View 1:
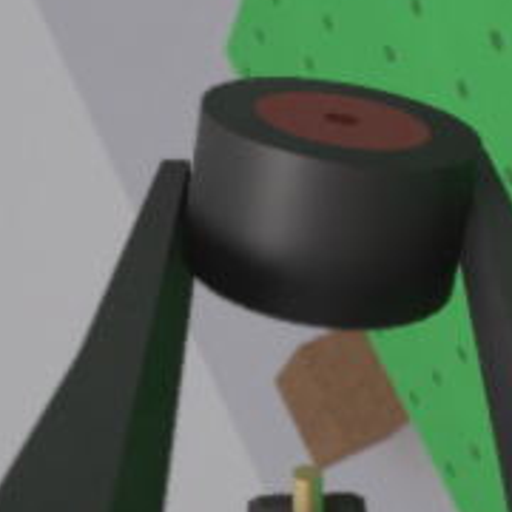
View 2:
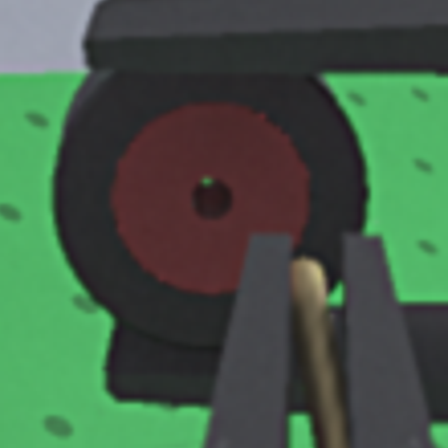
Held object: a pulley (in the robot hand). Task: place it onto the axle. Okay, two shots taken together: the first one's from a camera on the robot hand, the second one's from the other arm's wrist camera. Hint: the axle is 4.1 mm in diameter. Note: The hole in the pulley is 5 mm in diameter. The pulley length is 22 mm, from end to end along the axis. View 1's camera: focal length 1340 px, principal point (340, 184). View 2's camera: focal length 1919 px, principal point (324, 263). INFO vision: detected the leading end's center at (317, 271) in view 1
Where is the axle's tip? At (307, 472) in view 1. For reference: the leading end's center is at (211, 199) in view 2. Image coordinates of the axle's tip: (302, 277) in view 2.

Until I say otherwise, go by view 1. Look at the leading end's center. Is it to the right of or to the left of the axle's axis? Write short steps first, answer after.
Leading end at (317, 271), axle at (307, 472)
Gap along the axis ≈ 26.3 mm
Pushed straight on, it lands at (321, 440)
Its miss has a component of 14.5 px to the right
Scale that way ≈ 7.16 px/mm
Offset = 14.5 / 7.16 = 2.0 mm
Answer: Right

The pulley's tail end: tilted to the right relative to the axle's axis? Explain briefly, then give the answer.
Leading end at (317, 271)
20 mm back along its center line: (340, 132)
If it were straight, that would be at (313, 131)
The difference has a component of 26.7 px to the right
At about 7.63 px/mm, that's 26.7 / 7.63 = 3.5 mm
Its tail end leans asin(3.5 / 20) = 10° that way, so its leading end points to the left
Answer: Yes

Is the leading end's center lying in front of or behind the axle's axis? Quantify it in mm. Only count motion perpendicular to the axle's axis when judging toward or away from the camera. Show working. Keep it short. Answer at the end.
View 1: leading end at (317, 271), axle at (307, 472)
View 2: leading end at (211, 199), axle at (302, 277)
Let g be the gap along the axis, d the offset away from view 1's camera, and s the offset to the right in view 1
s ≈ 2.0 mm
In view 1 it looks 26.7 mm out along the axis: 0.85 g + 0.53 d = 26.7
In view 2 it looks -8.5 mm across the axis (right is positive): -0.98 d - 0.18 s = -8.5
Solving: g = 26.2 mm, d = 8.3 mm
Answer: Behind, 8.3 mm
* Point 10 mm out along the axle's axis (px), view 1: (305, 408)
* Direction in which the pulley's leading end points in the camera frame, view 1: [-0.16, 0.93, 0.33]
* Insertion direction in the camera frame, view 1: [0.02, 0.94, 0.34]
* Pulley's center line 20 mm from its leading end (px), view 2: (205, 164)
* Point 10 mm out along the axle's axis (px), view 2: (294, 238)
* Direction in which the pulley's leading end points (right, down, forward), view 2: [0.10, 0.25, -0.96]
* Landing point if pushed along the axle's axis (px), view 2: (222, 298)

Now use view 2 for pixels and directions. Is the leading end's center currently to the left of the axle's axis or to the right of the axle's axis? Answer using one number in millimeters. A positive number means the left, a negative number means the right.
8.5

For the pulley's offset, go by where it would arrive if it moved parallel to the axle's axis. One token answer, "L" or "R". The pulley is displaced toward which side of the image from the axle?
L
